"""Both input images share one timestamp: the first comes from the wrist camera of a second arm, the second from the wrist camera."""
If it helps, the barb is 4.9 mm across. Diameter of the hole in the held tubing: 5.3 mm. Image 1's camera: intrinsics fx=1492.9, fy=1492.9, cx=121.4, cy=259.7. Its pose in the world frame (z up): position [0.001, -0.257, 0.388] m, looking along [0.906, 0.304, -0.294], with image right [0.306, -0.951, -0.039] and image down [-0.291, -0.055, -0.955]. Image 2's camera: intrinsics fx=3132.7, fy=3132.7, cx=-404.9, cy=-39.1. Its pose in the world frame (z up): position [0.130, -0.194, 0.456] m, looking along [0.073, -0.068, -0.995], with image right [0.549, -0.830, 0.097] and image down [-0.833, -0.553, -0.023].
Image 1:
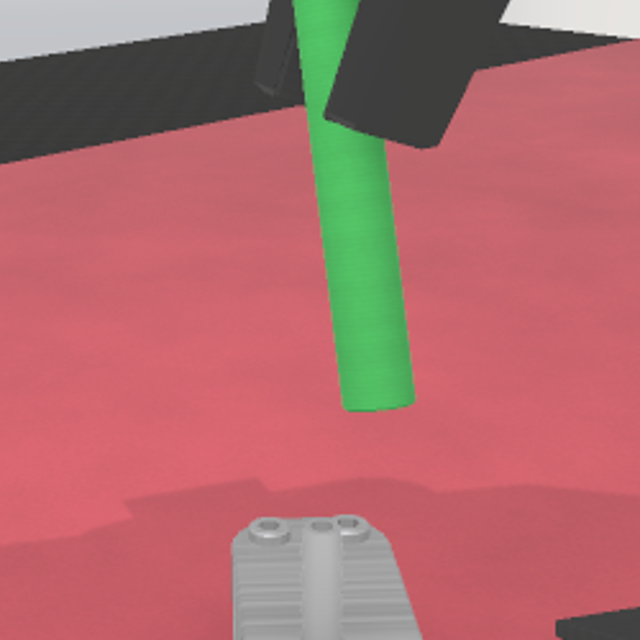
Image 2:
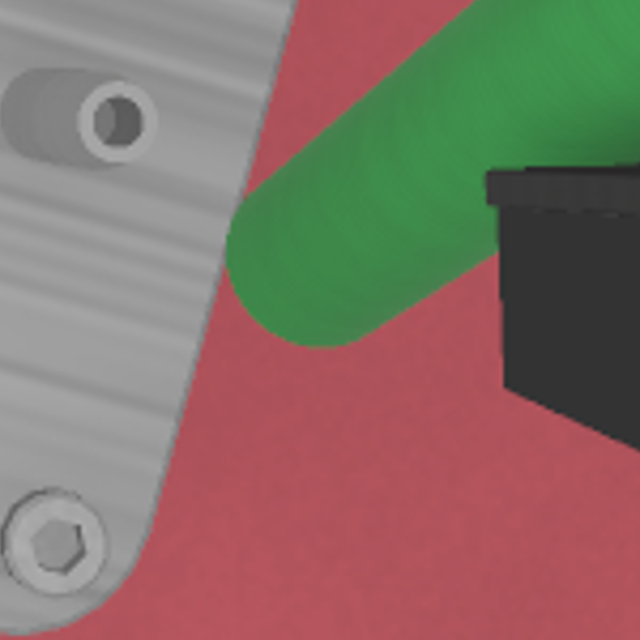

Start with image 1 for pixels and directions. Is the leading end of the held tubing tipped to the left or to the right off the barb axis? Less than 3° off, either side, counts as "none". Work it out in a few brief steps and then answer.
Leading end at (379, 406)
30 mm back along its center line: (344, 121)
If it were straight, that would be at (383, 125)
The difference has a component of 37.7 px to the left
At about 9.98 px/mm, that's 37.7 / 9.98 = 3.8 mm
Its tail end leans asin(3.8 / 30) = 7° that way, so its leading end points to the right
Answer: right
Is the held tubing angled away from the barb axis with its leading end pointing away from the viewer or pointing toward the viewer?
toward
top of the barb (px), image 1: (322, 526)
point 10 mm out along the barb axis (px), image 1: (322, 442)
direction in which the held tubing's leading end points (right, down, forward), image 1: [0.12, 0.99, 0.01]
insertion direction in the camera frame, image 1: [0.04, 0.96, 0.29]
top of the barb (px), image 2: (118, 122)
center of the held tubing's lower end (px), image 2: (312, 260)
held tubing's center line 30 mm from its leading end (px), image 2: (582, 60)
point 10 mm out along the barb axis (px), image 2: (177, 128)
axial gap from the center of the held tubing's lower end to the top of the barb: 15.7 mm
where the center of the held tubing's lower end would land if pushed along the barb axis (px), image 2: (204, 236)
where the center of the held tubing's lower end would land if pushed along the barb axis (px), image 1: (377, 542)
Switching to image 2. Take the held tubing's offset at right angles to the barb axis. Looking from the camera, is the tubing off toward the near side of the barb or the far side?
Far side
